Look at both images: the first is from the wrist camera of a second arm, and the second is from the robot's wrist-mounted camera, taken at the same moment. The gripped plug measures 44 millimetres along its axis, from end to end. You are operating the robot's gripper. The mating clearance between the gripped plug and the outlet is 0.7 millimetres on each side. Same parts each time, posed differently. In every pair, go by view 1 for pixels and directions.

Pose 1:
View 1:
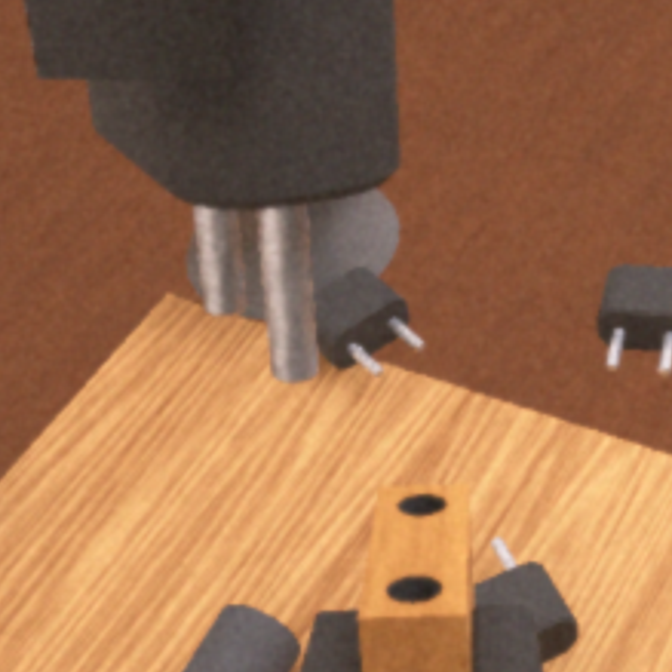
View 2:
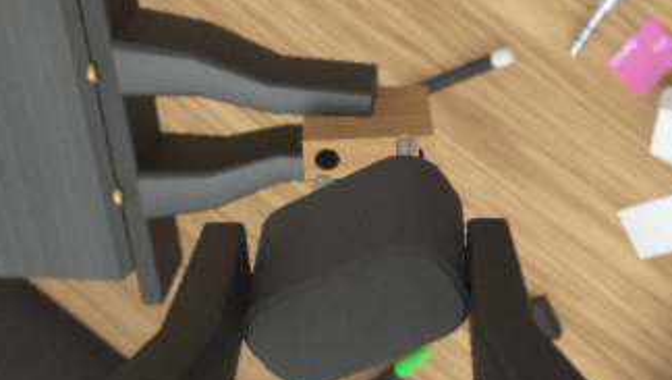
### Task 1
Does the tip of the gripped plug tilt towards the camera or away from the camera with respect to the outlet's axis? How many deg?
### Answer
away, 3.3°
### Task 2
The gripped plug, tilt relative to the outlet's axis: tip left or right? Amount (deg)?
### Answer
left, 1.3°
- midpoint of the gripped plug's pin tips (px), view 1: (258, 342)
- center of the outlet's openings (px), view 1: (418, 544)
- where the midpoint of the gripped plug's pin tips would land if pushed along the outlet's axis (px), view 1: (282, 552)
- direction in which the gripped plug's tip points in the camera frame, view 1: [0.00, 0.87, 0.48]

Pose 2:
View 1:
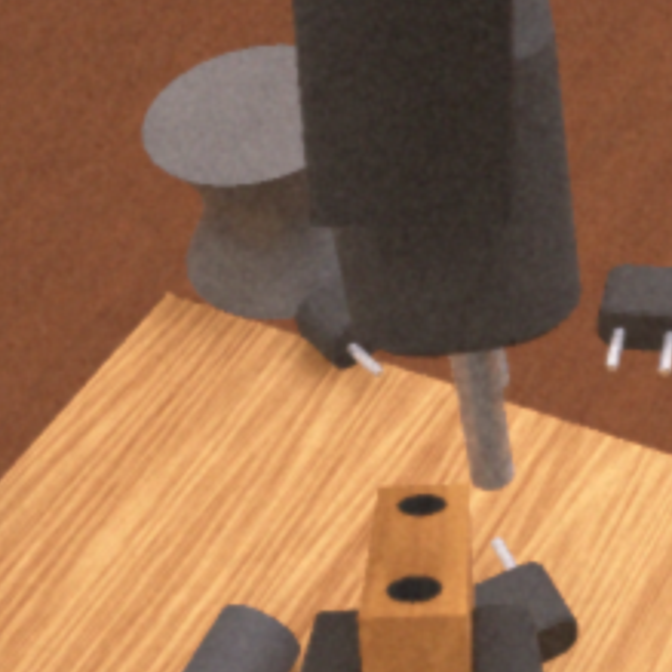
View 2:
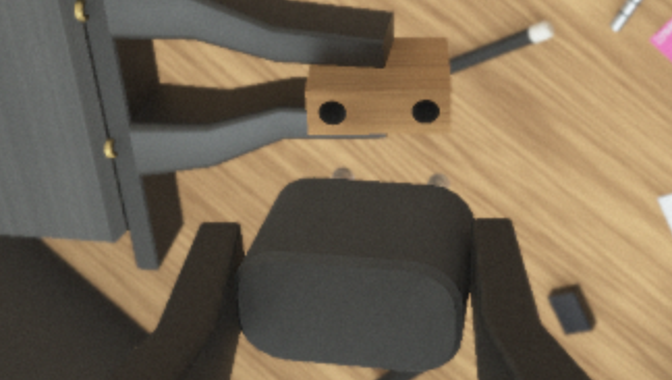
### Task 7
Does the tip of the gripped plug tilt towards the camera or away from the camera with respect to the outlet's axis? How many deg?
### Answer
away, 8.2°
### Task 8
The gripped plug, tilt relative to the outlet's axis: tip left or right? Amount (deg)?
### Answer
right, 5.8°
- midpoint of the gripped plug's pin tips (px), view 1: (491, 431)
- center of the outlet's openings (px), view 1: (418, 544)
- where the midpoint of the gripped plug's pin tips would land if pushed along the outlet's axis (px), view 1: (495, 531)
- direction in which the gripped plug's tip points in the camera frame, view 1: [0.12, 0.82, 0.56]

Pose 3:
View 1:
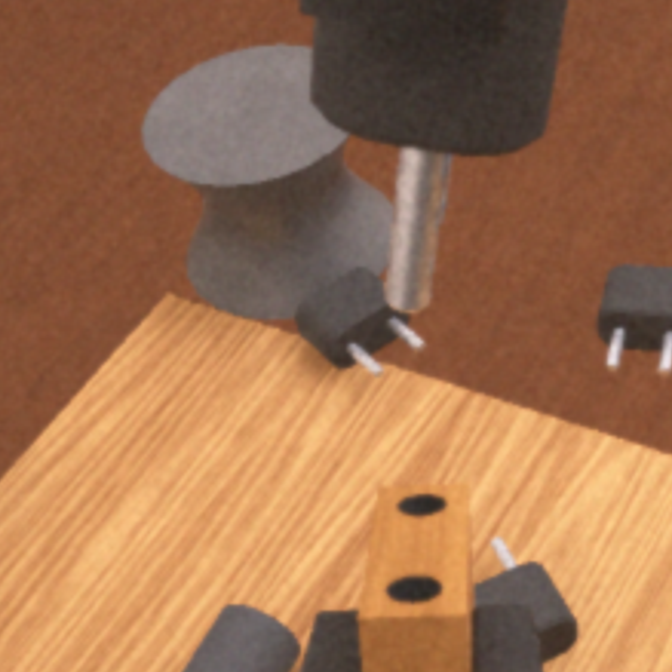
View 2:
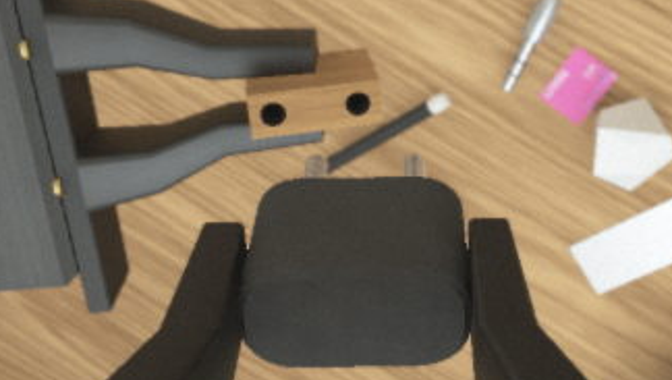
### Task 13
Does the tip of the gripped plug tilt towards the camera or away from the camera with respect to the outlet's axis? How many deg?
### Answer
away, 10.4°
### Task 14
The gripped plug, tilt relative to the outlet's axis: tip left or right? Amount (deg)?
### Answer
left, 9.1°
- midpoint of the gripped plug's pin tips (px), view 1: (415, 261)
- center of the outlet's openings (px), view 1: (418, 544)
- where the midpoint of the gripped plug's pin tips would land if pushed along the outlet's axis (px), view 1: (430, 512)
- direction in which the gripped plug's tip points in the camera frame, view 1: [-0.14, 0.81, 0.57]

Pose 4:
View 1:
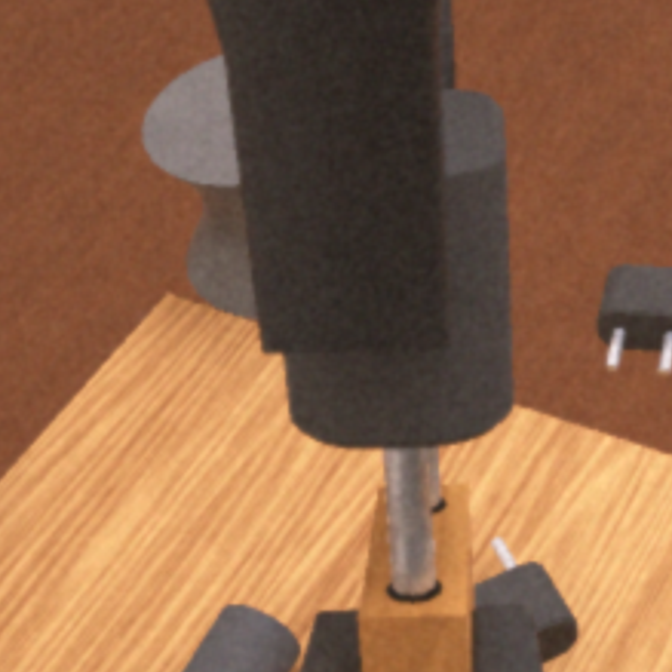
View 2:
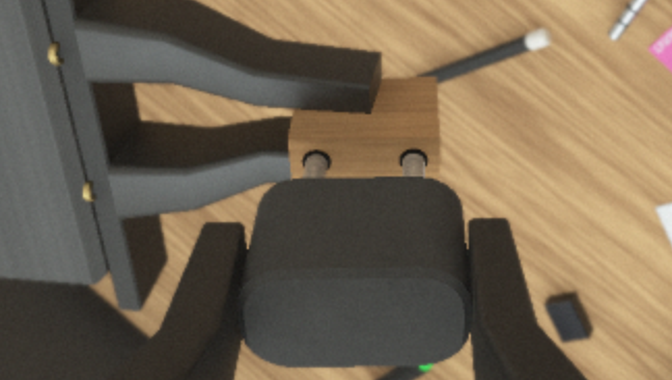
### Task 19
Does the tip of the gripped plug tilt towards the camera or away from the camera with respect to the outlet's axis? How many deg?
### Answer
0.0°
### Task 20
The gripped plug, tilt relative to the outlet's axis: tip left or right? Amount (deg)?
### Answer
0.0°
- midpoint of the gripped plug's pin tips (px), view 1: (418, 543)
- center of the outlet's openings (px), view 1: (418, 544)
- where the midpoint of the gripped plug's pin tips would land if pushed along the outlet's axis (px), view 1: (418, 544)
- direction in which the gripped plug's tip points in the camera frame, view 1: [0.03, 0.90, 0.44]
